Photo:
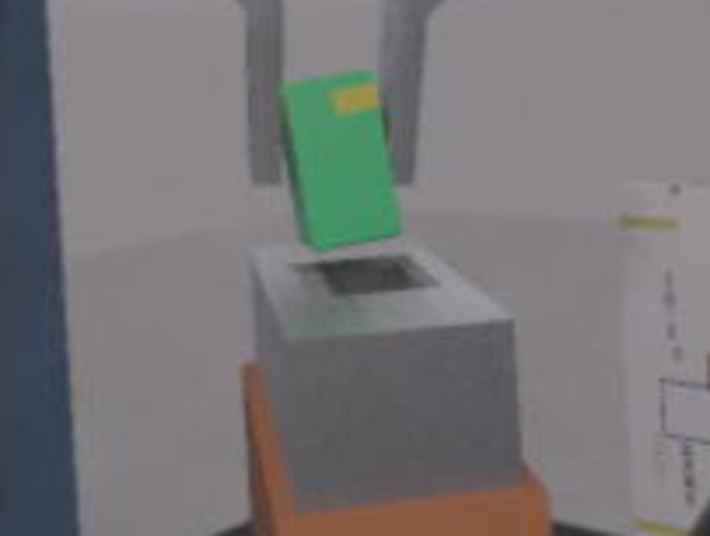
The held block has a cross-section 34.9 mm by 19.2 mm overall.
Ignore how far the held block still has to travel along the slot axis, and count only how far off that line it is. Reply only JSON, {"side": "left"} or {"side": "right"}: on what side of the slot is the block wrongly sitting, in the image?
{"side": "left"}
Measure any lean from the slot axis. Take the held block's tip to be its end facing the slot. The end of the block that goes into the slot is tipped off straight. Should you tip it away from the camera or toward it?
away
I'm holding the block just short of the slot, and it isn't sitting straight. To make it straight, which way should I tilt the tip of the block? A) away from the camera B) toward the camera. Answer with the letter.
A
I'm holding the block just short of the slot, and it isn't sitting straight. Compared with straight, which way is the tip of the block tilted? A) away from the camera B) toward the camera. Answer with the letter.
B
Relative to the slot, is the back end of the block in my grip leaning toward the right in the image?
No
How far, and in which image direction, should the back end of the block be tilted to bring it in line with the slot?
7.4° to the right
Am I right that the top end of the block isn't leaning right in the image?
Yes
